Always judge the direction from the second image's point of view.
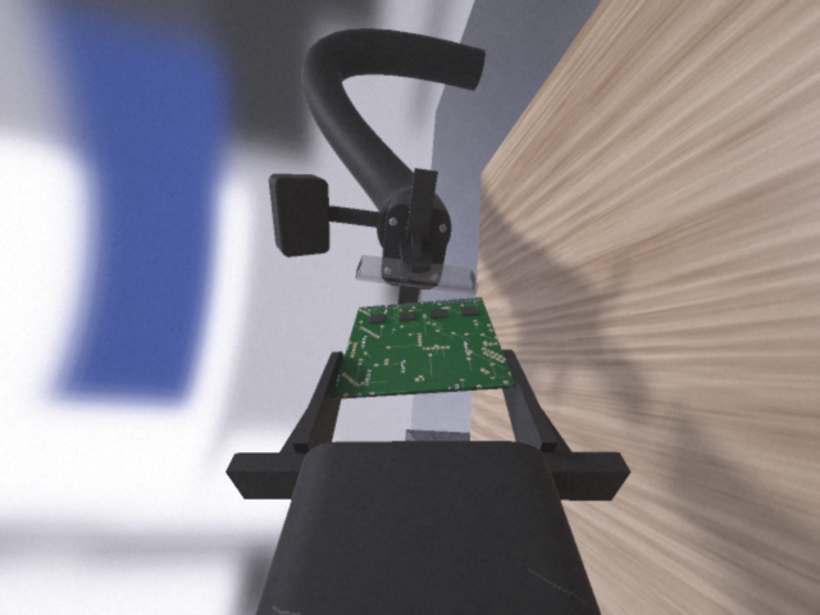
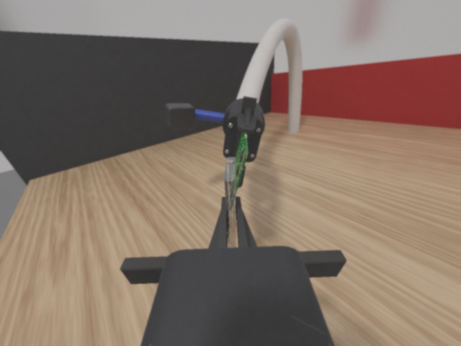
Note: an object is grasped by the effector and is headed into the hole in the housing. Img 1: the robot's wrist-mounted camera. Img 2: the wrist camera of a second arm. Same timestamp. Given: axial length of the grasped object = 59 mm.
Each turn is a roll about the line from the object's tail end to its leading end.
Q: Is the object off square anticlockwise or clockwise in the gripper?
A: clockwise

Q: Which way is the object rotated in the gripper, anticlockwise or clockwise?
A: clockwise
